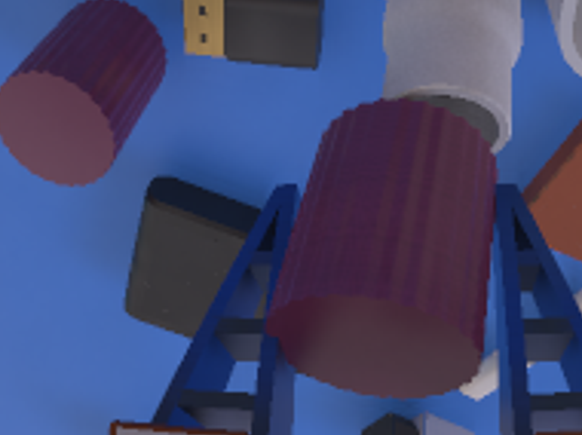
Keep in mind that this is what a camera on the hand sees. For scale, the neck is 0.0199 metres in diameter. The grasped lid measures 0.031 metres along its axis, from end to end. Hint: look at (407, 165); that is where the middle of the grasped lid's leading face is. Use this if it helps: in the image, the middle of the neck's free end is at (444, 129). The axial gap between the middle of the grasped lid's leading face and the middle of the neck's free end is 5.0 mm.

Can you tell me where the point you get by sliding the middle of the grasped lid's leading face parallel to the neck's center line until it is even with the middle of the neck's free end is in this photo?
(410, 138)

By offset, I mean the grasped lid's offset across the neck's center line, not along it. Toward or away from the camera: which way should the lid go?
Toward the camera

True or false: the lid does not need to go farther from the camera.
True

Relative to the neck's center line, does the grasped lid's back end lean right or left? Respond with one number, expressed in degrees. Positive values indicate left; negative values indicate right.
3

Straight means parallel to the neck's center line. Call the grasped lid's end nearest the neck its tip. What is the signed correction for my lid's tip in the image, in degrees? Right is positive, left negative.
-3°

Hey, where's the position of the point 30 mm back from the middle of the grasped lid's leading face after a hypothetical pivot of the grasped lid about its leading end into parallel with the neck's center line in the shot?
(386, 361)

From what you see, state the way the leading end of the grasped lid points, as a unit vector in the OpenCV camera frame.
[0.12, -0.72, 0.68]

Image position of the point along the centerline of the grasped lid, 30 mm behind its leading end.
(373, 345)

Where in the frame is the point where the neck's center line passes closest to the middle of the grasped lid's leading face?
(442, 157)

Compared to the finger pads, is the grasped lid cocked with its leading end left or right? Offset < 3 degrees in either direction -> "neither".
Right

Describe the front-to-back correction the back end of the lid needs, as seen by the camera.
Leaning away from the camera
